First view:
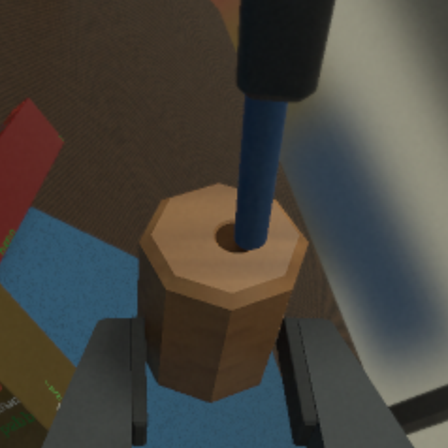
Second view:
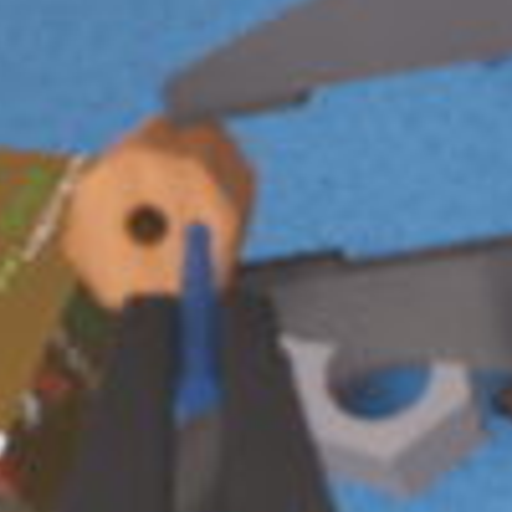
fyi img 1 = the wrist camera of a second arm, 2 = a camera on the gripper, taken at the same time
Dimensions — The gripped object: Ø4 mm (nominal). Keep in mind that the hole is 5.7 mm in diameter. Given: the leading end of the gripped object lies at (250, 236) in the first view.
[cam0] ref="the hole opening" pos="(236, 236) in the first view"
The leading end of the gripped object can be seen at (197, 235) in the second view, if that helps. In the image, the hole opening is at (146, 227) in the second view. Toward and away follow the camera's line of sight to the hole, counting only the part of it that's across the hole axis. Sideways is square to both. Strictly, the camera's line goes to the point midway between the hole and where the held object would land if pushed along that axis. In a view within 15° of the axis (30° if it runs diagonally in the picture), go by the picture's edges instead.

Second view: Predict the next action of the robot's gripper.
Swing the gripped object's back end 9° left, pivoting on its tip. Shift the gripped object 6.1 mm left and 5.2 mm to the far side. Then push it straight in.

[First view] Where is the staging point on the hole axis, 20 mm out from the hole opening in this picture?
(262, 111)

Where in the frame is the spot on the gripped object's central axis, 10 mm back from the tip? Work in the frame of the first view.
(256, 180)

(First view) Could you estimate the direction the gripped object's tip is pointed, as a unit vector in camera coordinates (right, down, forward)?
[0.09, 0.43, 0.90]

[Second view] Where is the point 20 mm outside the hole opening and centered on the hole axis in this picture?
(117, 271)

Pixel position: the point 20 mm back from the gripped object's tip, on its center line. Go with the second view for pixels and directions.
(197, 295)

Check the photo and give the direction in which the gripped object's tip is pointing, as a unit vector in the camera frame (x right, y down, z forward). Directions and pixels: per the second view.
[0.00, -0.27, 0.96]

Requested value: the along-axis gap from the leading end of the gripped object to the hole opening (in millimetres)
8.3

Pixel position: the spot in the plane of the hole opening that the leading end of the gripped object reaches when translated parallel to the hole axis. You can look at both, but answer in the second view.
(206, 218)

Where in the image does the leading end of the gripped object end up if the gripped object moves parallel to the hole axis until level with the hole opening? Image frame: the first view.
(240, 280)

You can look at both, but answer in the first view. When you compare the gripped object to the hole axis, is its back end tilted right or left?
Left

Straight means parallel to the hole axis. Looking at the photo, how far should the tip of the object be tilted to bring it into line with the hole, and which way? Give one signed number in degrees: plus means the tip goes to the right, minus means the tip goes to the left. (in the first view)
-4°
